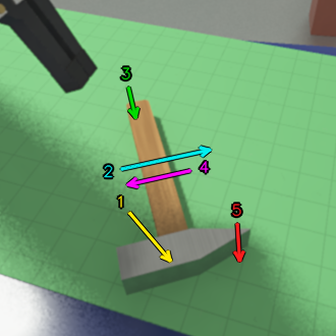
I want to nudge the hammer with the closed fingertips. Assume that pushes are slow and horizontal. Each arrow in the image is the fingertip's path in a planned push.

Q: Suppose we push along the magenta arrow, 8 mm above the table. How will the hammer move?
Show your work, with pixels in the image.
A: The push goes from [189, 170] to [128, 184].
In the image, it goes mostly left.
The center of mass is at [172, 246].
The push's line passes above the center of mass.
Pushing left, above the center of mass, turns it counterclockwise.
Answer: It slides, and turns counterclockwise by about 35° (seen from above).
